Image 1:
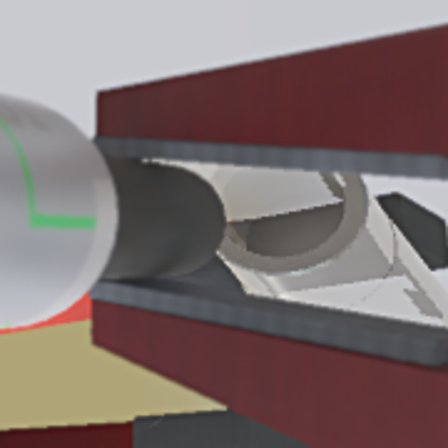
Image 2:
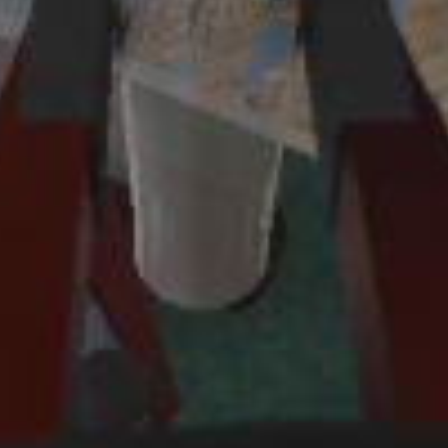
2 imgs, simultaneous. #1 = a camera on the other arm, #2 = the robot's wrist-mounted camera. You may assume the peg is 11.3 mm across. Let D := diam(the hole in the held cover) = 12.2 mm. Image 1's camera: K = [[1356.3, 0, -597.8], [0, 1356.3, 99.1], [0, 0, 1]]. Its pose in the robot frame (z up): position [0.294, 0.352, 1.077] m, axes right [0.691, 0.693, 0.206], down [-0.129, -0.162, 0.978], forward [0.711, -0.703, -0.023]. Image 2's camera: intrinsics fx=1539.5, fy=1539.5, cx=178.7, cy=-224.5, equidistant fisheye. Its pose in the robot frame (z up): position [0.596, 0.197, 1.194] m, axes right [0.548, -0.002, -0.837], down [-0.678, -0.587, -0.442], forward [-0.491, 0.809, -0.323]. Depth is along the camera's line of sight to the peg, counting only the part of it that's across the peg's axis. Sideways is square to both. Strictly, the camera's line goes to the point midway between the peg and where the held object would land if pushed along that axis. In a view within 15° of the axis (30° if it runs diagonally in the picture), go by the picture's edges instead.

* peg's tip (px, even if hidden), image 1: (165, 219)
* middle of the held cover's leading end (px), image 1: (280, 205)
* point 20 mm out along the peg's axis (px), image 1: (225, 223)
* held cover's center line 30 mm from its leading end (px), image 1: (346, 296)
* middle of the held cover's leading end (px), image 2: (201, 255)
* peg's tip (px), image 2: (120, 379)
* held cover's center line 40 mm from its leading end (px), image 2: (208, 40)
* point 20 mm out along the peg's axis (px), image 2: (173, 302)
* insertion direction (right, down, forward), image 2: [-0.36, 0.76, 0.55]
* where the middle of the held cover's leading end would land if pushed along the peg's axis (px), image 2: (132, 355)
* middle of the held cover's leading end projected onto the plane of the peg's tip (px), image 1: (210, 199)

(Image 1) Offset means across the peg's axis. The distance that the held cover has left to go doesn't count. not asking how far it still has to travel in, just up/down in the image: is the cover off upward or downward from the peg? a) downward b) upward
b

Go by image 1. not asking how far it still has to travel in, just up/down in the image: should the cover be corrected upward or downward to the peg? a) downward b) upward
a

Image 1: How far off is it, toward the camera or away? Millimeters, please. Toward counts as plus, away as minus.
+4 mm

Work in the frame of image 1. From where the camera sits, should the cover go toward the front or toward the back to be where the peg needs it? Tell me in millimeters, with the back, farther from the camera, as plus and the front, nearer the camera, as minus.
+4 mm

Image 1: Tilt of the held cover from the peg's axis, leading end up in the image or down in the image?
up

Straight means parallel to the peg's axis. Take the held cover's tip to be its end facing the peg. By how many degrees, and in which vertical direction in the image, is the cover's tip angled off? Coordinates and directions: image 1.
21° up

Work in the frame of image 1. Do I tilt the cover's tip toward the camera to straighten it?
Yes.

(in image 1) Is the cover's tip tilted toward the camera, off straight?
No.

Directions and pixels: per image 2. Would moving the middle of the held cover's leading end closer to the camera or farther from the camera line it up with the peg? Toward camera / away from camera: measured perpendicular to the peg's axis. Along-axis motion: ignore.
closer

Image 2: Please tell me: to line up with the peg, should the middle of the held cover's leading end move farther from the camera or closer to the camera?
closer

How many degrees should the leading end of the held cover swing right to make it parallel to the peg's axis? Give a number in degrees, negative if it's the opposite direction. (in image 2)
-17

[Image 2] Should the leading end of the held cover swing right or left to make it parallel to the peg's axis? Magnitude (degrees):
left, 17°
